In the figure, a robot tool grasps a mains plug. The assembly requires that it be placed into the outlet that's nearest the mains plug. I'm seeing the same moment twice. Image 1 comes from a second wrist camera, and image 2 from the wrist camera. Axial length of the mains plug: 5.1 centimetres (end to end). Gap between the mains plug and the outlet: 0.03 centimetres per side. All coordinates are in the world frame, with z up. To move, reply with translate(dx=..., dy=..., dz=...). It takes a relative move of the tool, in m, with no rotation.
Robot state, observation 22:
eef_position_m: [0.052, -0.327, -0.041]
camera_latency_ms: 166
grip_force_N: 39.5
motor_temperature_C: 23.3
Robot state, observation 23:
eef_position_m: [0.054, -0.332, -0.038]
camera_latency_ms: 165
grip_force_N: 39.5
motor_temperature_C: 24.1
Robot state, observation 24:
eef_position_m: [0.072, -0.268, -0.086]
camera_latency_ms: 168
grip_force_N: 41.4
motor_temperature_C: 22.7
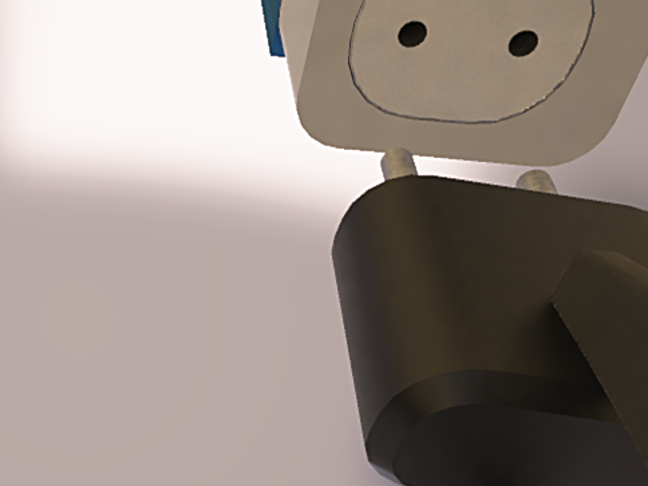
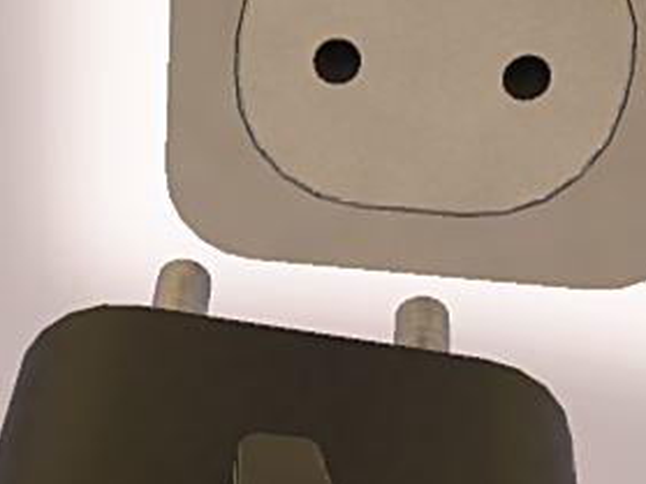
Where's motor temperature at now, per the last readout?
22.7 C
